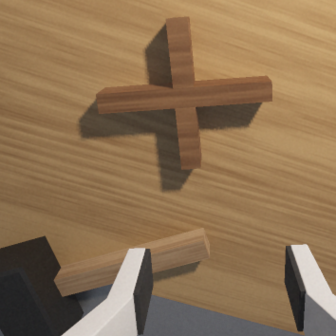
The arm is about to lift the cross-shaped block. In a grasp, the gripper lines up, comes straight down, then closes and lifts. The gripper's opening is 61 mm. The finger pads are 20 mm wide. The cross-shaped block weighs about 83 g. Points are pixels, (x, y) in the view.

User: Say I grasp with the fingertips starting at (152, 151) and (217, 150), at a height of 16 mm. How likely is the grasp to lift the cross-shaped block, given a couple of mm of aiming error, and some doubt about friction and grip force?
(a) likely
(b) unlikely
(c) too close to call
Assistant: a
